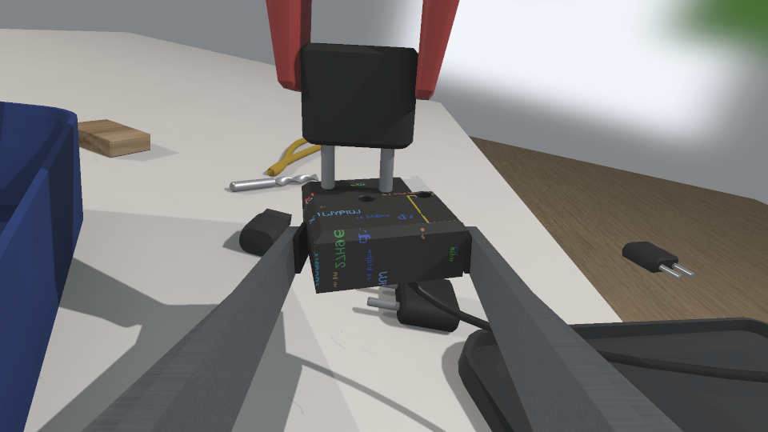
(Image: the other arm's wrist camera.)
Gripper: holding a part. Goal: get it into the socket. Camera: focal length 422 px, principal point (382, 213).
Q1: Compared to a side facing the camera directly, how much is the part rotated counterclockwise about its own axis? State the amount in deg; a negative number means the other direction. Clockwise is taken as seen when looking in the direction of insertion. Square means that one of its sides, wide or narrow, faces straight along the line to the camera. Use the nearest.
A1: -5
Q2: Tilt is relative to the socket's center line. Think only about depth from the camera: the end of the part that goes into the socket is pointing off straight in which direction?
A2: Toward the camera
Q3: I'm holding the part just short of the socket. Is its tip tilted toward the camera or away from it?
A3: Toward the camera.
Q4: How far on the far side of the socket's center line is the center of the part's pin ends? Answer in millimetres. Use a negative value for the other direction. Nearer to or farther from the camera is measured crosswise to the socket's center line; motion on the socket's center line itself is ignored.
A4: 4
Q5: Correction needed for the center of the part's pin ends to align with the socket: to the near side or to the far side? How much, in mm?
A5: 4 mm to the near side
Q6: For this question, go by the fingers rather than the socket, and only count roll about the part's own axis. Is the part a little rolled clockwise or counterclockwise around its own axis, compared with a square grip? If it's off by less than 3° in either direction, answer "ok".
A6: counterclockwise
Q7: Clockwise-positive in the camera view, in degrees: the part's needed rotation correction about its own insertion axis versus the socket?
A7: -17°
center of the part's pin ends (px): (356, 189)
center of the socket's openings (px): (395, 196)
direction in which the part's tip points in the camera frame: [-0.05, 0.92, 0.39]
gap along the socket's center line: 0 mm
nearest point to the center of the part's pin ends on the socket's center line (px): (395, 195)
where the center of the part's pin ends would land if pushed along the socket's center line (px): (356, 190)
